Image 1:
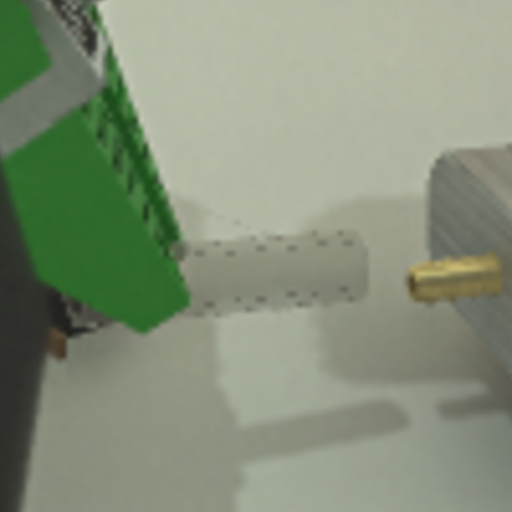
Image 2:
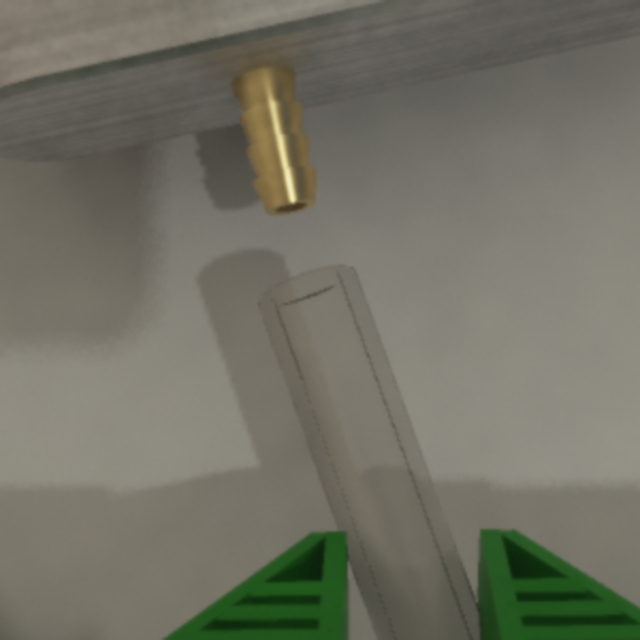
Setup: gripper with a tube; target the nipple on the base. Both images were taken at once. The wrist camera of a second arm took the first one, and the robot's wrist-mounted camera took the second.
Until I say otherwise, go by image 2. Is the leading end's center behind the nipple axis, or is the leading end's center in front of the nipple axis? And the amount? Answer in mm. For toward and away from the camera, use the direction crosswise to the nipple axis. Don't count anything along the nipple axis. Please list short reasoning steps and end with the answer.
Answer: Image 2: leading end at (305, 286), nipple at (291, 207)
Image 1: leading end at (354, 265), nipple at (411, 284)
Let g be the gap along the axis, d the offset away from image 2's camera, and s the offset to the right in image 2
s ≈ -0.3 mm
In image 2 it looks 6.9 mm out along the axis: 0.98 g + 0.22 d = 6.9
In image 1 it looks -3.5 mm across the axis (down is positive): 0.9 d + 0.44 s = -3.5
Solving: g = 7.9 mm, d = -3.7 mm
=> in front, 3.7 mm
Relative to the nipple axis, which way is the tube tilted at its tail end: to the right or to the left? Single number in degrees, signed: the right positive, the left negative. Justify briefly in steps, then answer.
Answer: Leading end at (305, 286)
30 mm back along its center line: (419, 599)
If it were straight, that would be at (377, 610)
The difference has a component of 42.8 px to the right
At about 11.08 px/mm, that's 42.8 / 11.08 = 3.9 mm
Its tail end leans asin(3.9 / 30) = 7° that way, so its leading end points to the left
=> 7
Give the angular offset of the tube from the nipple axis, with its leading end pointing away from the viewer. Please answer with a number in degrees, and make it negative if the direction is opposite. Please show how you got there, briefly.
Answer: If it were straight, the tube would be seen about 80° from end-on
It's seen about 75° from end-on
Its tail end leans 80 - 75 = 5° toward the viewer, so its leading end points away from the viewer
=> 5
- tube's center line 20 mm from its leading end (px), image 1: (214, 278)
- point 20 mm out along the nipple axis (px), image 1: (267, 303)
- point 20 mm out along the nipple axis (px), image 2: (337, 419)
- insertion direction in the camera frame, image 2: [-0.21, -0.98, -0.05]
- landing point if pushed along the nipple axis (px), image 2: (286, 198)
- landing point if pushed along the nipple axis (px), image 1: (411, 258)
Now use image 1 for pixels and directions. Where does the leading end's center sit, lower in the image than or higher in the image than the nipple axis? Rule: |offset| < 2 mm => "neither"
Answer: higher
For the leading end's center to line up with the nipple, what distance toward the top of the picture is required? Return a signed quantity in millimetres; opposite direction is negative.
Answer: -3.5
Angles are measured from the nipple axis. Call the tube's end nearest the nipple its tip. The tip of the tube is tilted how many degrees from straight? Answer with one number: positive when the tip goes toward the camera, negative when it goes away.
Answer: -9°
